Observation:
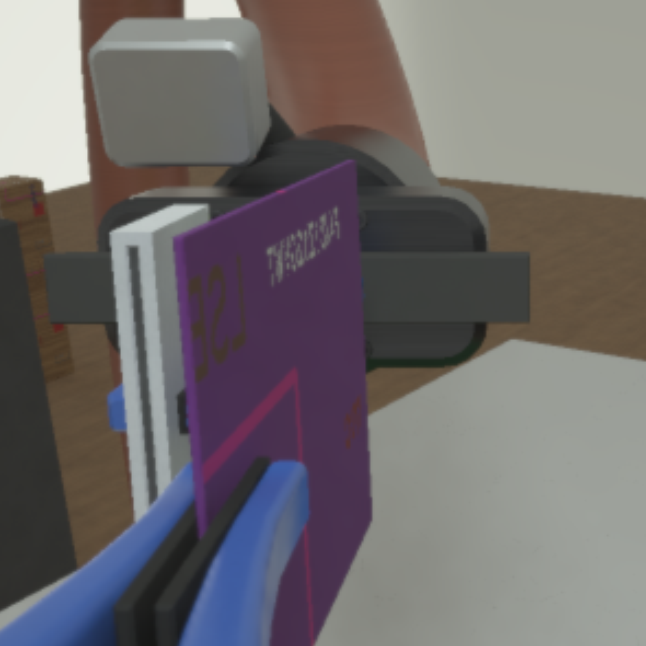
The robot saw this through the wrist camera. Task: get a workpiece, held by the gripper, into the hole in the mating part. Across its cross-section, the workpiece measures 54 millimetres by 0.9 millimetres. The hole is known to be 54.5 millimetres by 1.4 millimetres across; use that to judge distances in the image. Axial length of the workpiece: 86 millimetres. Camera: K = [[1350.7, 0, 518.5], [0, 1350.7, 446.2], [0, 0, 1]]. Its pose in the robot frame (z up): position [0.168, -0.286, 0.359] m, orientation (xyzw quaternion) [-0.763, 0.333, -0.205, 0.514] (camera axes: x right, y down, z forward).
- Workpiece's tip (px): (361, 345)
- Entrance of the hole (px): (146, 427)
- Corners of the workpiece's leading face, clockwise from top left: (350, 169), (356, 169), (372, 510), (366, 510)
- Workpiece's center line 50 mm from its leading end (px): (290, 437)
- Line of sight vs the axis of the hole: 22°
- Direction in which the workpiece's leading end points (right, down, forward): [0.05, -0.28, 0.96]
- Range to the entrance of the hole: 21.4 cm
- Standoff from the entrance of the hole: 3 mm
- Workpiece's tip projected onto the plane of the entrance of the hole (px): (364, 341)

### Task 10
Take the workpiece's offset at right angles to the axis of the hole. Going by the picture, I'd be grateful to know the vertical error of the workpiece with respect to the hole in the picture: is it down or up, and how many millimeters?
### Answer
Up, 13 mm

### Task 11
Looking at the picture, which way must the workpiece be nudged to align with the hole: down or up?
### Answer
Down

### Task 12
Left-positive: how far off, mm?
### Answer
-34 mm

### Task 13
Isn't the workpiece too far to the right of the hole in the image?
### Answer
Yes

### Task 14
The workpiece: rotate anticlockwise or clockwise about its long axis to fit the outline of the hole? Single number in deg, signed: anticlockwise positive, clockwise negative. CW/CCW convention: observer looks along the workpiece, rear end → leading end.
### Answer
-1

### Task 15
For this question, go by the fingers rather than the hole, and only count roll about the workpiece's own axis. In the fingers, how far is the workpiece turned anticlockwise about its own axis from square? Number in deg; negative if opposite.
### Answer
1

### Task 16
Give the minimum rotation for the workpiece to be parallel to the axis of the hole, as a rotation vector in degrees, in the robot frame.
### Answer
[0, 0, 2]

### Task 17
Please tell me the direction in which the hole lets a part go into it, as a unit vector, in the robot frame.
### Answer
[0.72, 0.69, -0.12]

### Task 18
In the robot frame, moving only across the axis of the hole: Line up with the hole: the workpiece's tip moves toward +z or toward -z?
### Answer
-z
